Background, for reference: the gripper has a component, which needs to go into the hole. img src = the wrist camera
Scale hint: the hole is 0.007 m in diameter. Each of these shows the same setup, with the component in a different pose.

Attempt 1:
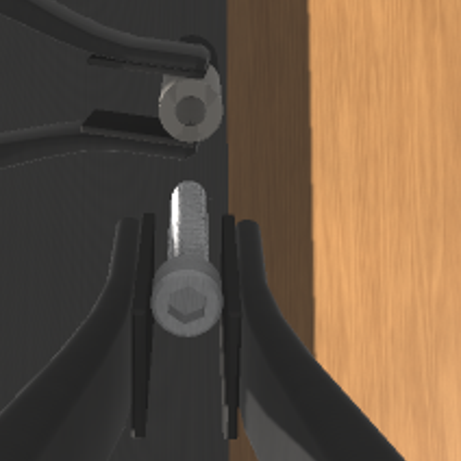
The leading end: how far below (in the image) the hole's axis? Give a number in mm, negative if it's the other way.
0.0

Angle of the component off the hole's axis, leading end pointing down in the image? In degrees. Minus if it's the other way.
0

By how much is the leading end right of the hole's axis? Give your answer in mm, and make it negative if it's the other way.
0.0
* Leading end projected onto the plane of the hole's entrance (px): [190, 111]
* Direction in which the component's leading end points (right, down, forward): [0.00, -0.21, 0.98]

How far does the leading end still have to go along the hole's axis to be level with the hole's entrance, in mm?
Hard to tell from nearly end-on: probably 44 to 69 mm. A side view would help.

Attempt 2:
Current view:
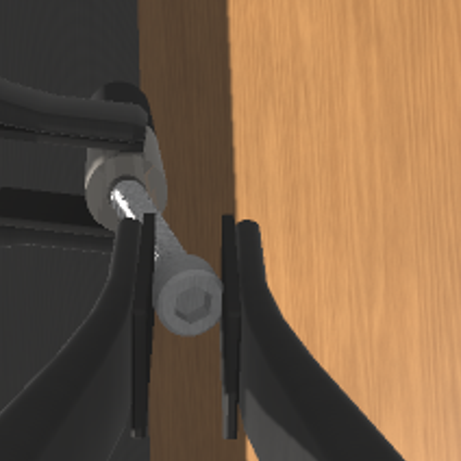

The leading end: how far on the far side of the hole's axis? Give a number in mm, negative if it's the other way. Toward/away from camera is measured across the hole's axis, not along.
-2.3

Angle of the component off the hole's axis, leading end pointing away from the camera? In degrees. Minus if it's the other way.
-1
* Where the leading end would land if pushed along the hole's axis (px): [126, 181]
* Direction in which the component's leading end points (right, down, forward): [-0.25, -0.21, 0.94]
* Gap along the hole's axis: 7.6 mm
